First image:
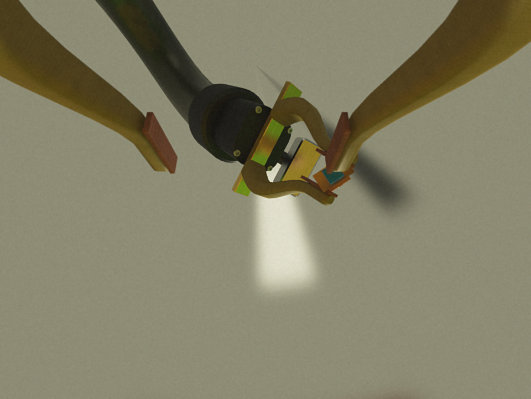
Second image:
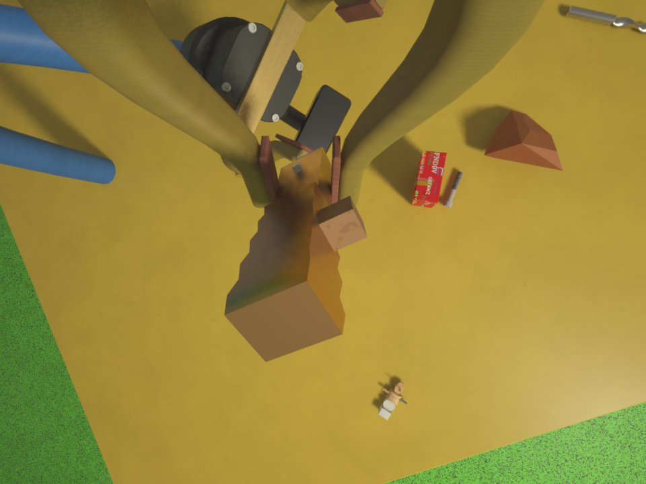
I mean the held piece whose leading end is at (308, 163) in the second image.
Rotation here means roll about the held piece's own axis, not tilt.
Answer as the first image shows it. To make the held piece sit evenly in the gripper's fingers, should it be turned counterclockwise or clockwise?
counterclockwise
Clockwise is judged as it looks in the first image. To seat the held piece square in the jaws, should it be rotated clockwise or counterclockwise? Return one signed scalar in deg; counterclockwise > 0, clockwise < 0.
27
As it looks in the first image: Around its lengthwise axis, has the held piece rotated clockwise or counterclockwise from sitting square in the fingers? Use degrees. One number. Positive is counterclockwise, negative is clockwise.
-27
